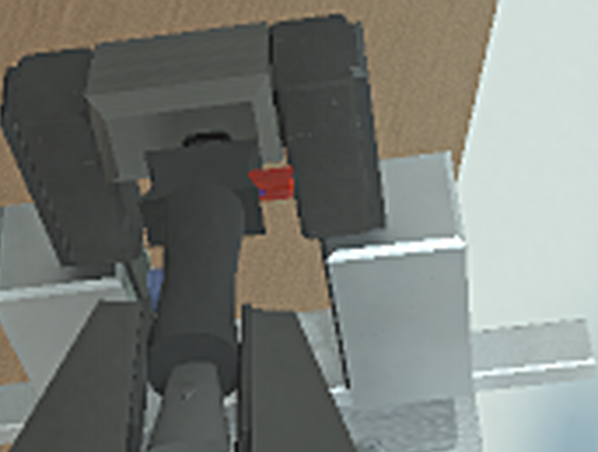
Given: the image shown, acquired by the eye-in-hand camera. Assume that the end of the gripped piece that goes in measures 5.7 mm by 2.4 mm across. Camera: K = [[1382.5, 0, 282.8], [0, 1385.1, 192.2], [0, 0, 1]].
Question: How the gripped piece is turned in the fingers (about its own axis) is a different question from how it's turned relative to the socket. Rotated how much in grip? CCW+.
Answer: +13°

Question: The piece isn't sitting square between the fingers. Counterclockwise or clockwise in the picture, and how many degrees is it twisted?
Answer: Counterclockwise, 13°

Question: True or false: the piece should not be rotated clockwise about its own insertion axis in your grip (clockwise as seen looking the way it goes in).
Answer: False
